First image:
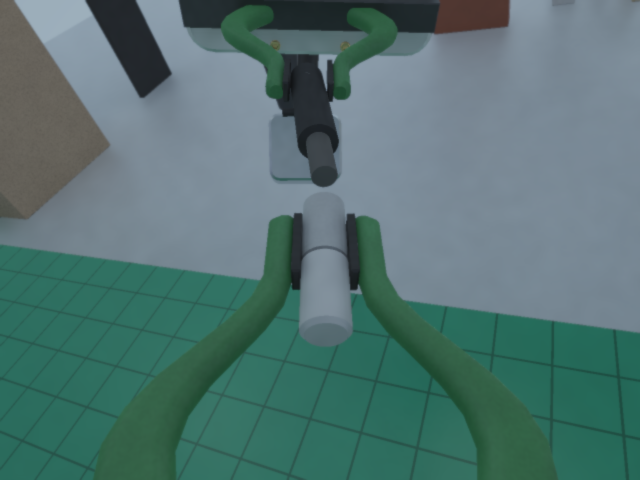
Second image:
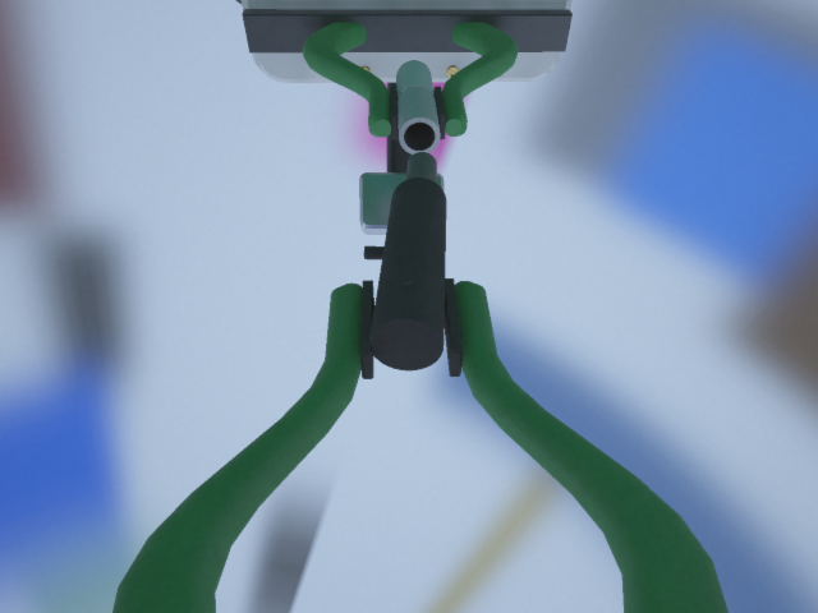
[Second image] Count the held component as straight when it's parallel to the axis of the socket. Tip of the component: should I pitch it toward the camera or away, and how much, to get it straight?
Toward, 3°

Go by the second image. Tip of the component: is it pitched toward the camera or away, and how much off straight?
Away, 3°

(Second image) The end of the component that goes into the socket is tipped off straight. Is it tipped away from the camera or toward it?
away

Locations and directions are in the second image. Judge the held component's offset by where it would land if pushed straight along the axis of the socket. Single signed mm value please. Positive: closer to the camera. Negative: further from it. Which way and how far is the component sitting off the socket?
-2.2

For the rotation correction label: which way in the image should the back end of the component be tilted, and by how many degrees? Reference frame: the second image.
Right, 5°

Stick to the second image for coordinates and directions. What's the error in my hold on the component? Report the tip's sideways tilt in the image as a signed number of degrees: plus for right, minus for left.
5°

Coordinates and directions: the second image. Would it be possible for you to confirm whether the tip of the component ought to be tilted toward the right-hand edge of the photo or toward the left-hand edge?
It ought to be tilted toward the left-hand edge.
